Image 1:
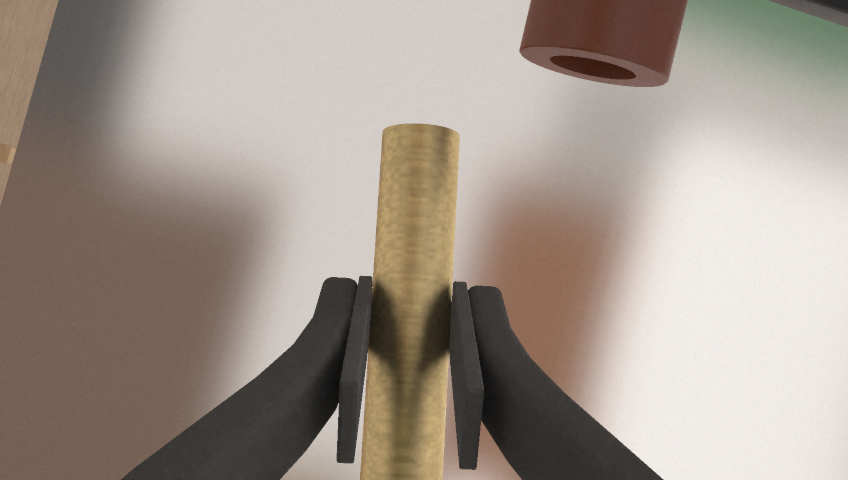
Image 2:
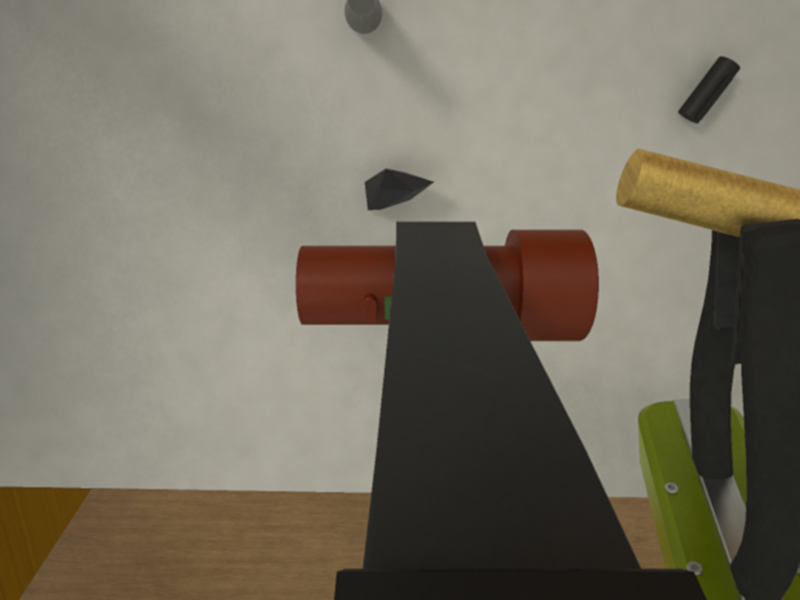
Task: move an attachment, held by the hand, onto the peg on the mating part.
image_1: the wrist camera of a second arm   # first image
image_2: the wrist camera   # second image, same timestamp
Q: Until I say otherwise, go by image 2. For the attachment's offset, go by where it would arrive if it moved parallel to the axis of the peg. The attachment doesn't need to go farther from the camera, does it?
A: Yes, it does.
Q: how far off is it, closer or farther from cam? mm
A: closer, 19 mm
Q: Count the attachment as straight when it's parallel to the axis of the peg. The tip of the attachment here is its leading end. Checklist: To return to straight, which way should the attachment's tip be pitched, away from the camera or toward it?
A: The tip should be pitched 4.6° toward the camera.
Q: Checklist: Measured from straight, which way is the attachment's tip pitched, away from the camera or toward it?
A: The tip is pitched 4.6° away from the camera.
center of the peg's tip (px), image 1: [421, 134]
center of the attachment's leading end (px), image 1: [592, 67]
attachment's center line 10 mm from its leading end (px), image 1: [605, 10]
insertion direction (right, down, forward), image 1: [-0.05, 0.99, -0.15]
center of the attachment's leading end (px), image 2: [579, 285]
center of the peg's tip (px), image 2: [628, 177]
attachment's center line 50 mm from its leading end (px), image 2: [363, 285]
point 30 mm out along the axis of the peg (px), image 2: [513, 148]
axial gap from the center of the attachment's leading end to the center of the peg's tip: 9 mm
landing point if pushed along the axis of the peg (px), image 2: [616, 294]
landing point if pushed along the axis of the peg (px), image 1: [590, 116]
